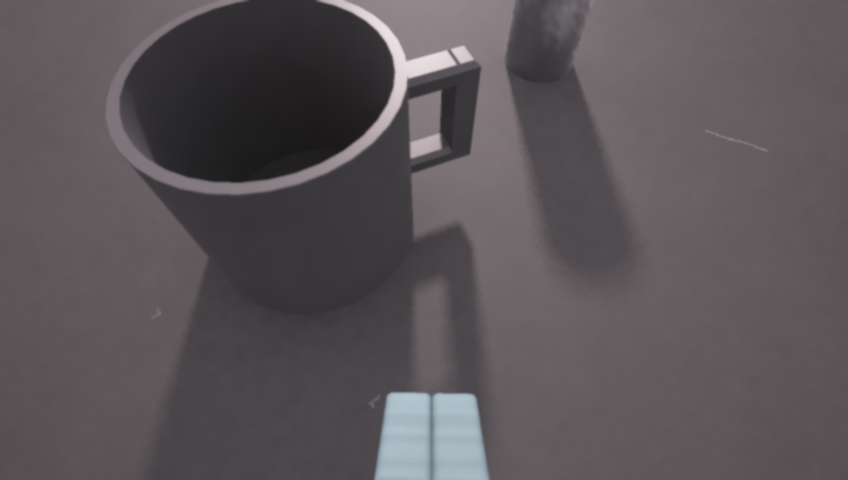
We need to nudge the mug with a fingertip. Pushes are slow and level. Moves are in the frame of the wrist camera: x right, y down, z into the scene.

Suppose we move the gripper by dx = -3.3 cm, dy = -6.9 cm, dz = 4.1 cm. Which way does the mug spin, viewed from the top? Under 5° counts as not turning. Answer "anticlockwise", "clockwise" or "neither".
neither

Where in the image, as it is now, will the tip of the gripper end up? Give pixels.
[320, 159]
